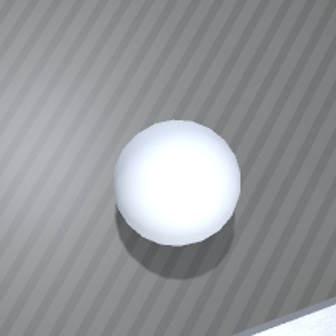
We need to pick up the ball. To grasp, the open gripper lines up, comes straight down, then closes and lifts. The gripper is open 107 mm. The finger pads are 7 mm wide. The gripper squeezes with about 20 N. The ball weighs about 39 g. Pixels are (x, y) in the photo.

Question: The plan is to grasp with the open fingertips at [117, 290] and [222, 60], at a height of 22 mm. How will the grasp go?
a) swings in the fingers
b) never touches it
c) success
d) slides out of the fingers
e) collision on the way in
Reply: c
